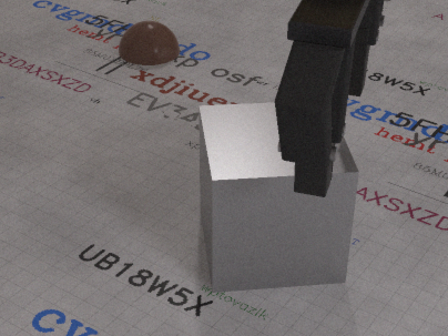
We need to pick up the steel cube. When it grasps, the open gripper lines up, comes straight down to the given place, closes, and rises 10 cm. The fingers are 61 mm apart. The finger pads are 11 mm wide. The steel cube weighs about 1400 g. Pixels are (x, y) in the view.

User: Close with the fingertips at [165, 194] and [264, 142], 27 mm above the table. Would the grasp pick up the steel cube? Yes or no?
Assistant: No
